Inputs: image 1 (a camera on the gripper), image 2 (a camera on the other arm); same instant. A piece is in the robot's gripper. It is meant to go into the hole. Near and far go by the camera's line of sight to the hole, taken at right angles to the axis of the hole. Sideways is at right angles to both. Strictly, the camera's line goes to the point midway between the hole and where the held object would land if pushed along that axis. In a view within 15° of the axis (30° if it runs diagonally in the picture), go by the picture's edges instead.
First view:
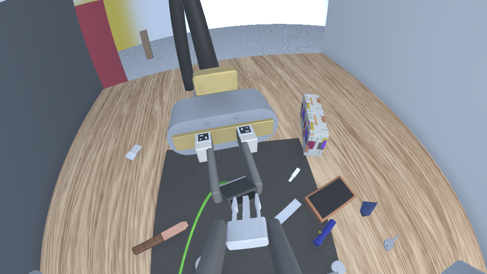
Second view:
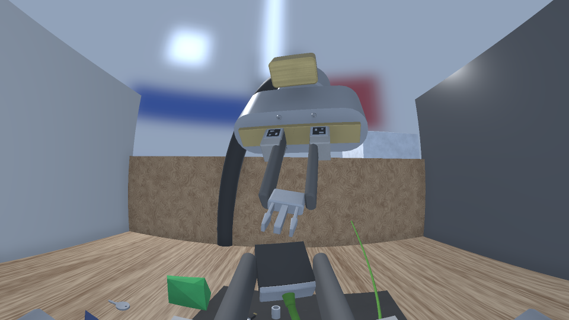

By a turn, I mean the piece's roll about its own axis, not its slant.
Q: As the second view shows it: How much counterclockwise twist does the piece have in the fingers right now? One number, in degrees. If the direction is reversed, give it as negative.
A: -10.0
